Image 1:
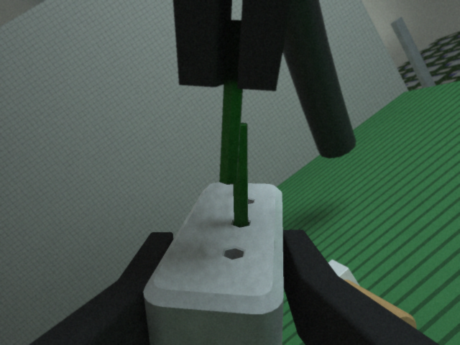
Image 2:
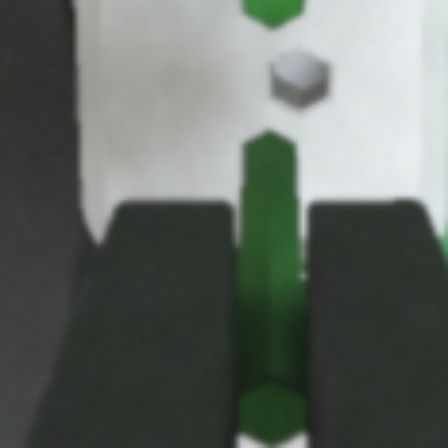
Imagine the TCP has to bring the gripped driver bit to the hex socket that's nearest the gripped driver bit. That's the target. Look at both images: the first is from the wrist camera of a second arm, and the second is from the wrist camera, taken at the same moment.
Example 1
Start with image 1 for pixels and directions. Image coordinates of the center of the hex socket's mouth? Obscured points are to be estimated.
[233, 252]
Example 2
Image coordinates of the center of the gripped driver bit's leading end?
[228, 181]
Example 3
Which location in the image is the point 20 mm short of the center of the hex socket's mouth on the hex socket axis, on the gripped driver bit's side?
[232, 171]
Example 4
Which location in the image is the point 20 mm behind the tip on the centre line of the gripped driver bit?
[233, 89]
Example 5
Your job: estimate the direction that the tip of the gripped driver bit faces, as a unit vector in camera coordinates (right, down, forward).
[-0.05, 0.95, 0.32]
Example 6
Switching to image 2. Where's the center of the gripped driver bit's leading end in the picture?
[269, 156]
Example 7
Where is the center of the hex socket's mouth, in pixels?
[299, 81]
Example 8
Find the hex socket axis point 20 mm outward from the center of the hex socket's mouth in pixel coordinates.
[282, 188]
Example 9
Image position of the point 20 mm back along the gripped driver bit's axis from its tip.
[270, 294]
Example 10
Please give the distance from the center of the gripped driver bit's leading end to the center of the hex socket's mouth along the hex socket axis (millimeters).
17.2
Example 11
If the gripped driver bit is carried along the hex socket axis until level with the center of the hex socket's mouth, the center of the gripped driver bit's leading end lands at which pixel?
[286, 68]
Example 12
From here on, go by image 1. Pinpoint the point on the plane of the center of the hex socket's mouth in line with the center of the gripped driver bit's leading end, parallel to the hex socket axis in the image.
[230, 249]
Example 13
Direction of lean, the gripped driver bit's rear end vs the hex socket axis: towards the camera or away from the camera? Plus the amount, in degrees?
0 degrees
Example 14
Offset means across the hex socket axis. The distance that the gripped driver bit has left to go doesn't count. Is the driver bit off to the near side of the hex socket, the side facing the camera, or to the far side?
far
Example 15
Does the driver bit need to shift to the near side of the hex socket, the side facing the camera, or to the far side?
near
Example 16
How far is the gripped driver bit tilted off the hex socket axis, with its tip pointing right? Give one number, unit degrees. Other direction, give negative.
-4
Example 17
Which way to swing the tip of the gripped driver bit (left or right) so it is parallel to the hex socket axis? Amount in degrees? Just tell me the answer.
4 degrees right
